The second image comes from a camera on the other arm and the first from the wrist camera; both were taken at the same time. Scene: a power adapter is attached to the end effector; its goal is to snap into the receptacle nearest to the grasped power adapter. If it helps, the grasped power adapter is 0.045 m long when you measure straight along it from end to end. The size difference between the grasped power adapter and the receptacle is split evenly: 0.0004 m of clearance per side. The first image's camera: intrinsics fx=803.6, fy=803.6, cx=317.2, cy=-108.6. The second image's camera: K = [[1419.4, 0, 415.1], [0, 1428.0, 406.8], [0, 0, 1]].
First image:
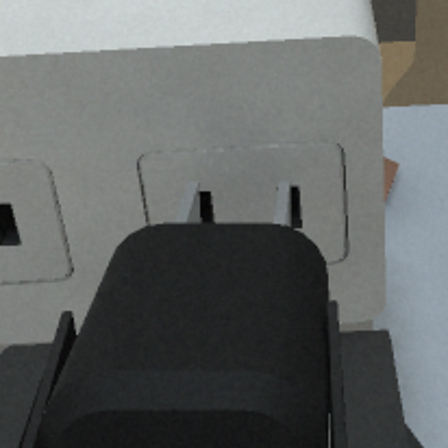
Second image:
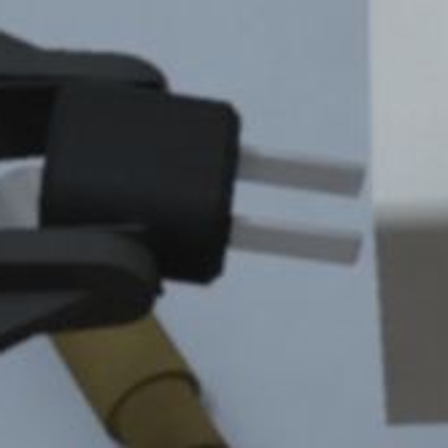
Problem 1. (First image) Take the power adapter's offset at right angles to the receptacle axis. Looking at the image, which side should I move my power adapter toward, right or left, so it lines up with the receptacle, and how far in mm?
Right, 1 mm

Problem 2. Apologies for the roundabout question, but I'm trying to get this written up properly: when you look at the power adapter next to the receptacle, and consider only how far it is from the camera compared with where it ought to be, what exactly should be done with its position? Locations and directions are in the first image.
Move it farther from the camera

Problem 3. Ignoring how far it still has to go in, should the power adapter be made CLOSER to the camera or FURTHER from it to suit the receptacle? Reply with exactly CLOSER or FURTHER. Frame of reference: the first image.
FURTHER

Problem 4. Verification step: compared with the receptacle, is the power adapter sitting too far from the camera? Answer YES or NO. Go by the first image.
NO

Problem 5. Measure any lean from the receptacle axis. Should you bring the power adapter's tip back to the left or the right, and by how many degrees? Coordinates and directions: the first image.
The left, 4°

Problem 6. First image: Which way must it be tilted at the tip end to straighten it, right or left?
left

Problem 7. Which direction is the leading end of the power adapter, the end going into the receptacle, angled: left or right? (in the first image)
right

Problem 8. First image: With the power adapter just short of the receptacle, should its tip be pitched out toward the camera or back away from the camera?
Out toward the camera
